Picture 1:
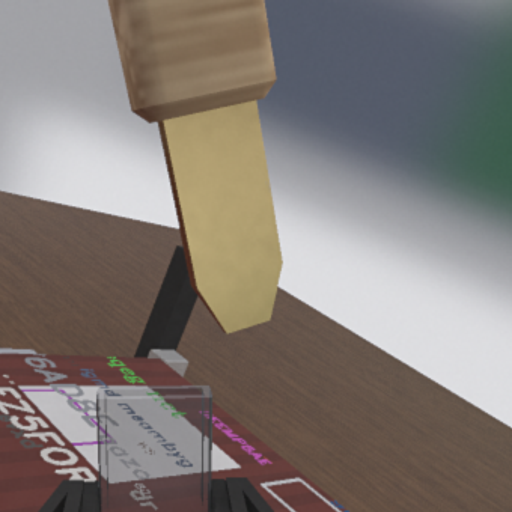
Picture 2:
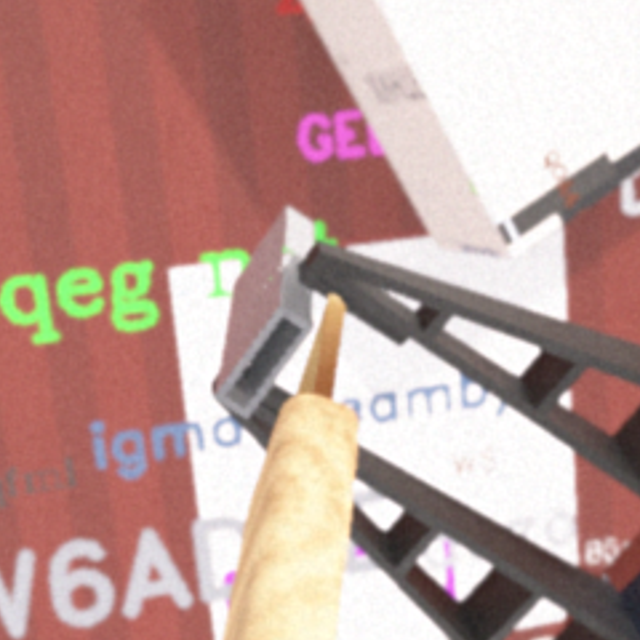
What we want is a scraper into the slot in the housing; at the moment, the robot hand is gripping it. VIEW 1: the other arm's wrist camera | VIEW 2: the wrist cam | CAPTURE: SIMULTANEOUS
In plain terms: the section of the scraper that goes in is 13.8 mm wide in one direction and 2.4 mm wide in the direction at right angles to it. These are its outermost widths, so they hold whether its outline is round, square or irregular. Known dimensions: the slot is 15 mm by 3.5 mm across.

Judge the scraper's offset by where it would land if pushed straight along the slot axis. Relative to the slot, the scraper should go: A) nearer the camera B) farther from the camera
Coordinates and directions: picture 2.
B

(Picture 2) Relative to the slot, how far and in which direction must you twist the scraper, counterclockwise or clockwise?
Twist it 18° clockwise.

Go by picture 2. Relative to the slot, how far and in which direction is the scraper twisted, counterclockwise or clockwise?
It's twisted 18° counterclockwise.

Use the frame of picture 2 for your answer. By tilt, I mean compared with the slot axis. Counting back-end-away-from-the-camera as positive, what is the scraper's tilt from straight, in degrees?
11 degrees

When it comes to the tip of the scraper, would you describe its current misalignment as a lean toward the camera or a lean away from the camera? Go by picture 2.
Toward

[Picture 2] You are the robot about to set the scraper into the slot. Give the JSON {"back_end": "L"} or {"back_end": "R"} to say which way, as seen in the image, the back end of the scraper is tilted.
{"back_end": "L"}

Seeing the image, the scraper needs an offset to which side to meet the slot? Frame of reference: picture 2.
The left

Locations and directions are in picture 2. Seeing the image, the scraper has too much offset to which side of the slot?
The right
